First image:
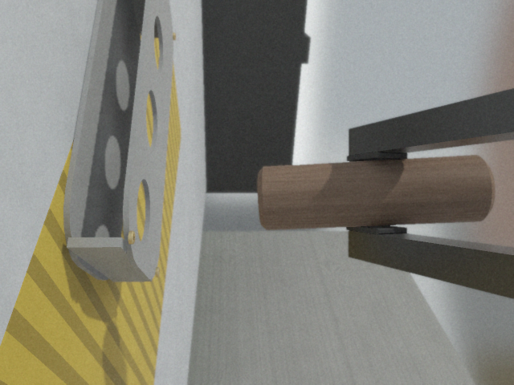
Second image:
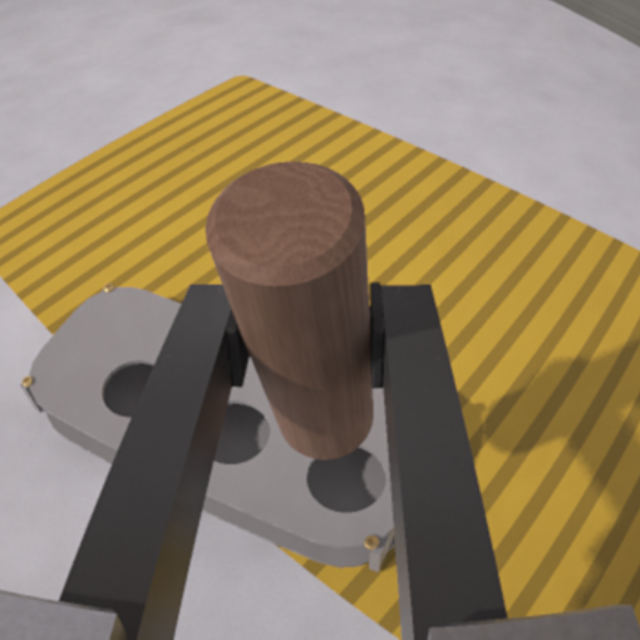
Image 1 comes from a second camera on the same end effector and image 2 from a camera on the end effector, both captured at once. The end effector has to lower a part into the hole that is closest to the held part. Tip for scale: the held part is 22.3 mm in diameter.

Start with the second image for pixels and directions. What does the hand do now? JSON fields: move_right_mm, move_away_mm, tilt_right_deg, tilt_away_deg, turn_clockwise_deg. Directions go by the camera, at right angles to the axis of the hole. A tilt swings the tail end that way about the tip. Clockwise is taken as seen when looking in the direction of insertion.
{"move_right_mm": 4.8, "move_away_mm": 4.4, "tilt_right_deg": 3, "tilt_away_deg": 10, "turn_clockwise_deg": 0}

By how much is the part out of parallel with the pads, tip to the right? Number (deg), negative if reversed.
3.0
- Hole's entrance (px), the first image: (144, 211)
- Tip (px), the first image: (260, 198)
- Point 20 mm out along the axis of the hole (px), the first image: (201, 211)
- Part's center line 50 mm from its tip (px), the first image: (407, 191)
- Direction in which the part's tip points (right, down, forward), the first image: [-0.99, 0.05, 0.10]
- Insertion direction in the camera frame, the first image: [-1.00, 0.00, -0.07]
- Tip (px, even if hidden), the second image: (326, 417)
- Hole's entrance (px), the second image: (346, 476)
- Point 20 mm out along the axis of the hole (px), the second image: (346, 443)
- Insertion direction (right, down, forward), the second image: [0.00, 0.74, 0.68]
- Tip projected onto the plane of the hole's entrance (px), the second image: (329, 490)
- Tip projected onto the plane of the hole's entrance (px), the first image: (141, 198)
